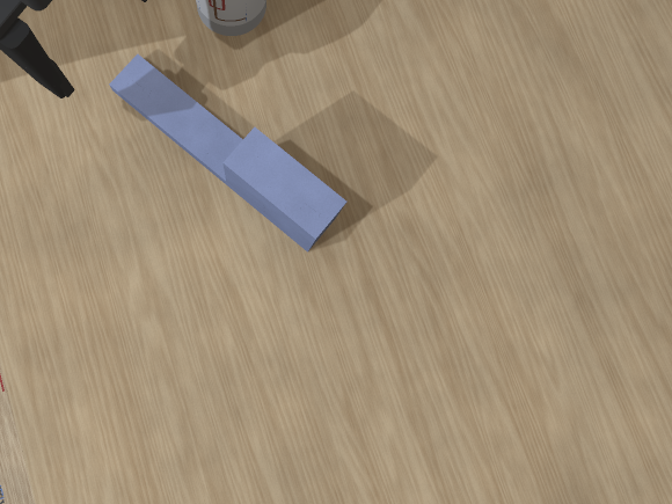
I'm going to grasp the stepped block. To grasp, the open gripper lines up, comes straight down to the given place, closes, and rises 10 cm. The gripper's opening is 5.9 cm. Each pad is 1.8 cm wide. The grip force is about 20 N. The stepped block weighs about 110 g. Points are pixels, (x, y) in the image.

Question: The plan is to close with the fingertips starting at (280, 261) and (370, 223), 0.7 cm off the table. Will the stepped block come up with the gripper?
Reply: No.
